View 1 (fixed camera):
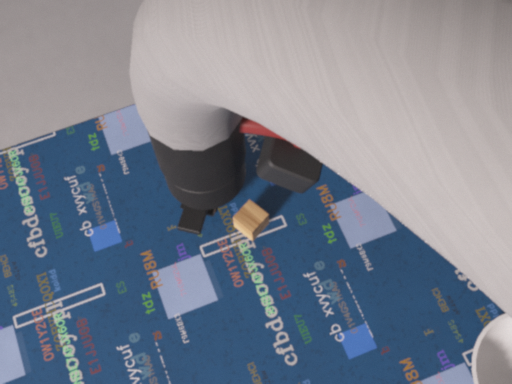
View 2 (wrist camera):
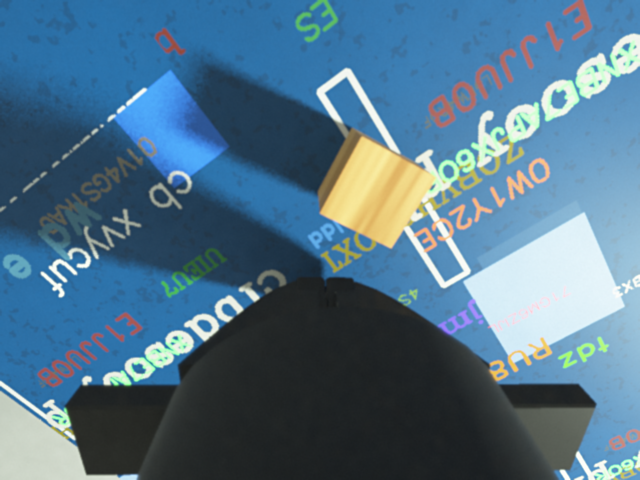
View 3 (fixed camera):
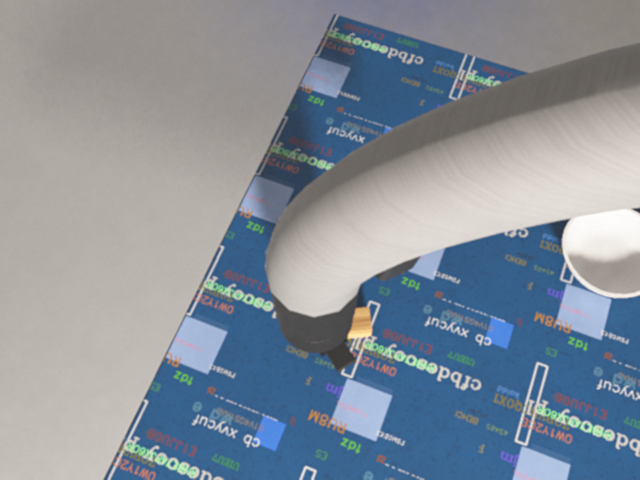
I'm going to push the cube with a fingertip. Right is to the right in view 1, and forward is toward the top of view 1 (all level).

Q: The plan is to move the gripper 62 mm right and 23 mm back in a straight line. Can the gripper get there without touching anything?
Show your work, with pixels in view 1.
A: Path of the gripper's tip: (211, 201) to (285, 225)
Height above the table: 5 mm to 5 mm
After 16 mm, a finger hits the cube at (233, 217).
Answer: No
